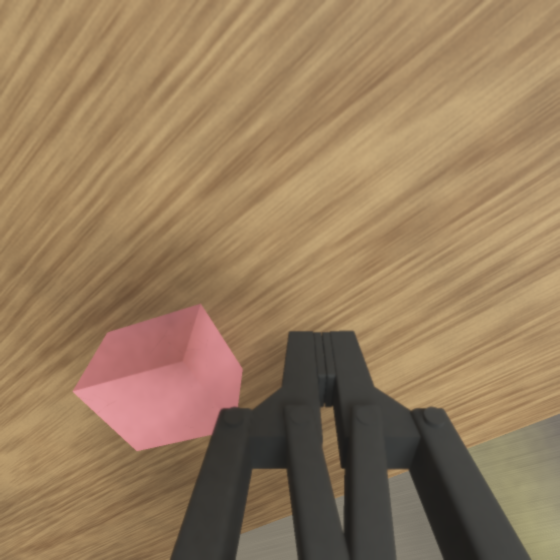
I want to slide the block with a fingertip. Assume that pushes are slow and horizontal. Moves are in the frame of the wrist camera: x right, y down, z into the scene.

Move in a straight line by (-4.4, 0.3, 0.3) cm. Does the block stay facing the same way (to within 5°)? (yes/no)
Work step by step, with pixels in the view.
The push goes from (320, 347) to (182, 355).
In the view, it goes mostly left.
The center of mass is at (168, 378). Projected to the push's height, it's at (164, 389).
The push's line passes above the center of mass.
Pushing left, above the center of mass, turns it counterclockwise.
Answer: no

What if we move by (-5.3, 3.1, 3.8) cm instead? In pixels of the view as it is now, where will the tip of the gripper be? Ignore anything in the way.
(182, 405)
